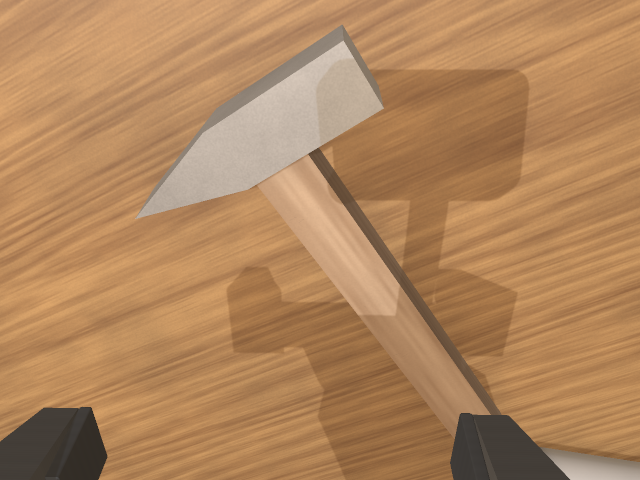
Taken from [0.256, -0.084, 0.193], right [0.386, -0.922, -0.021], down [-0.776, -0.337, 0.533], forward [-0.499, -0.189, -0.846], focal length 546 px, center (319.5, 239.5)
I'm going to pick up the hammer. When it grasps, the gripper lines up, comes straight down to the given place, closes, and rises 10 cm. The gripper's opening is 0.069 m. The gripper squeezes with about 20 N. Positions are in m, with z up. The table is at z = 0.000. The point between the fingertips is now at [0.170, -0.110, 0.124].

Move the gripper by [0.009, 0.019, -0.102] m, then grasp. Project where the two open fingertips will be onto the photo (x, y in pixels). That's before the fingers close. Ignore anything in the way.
[158, 152] and [361, 153]

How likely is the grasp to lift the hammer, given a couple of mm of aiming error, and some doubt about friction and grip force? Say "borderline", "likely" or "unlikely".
likely
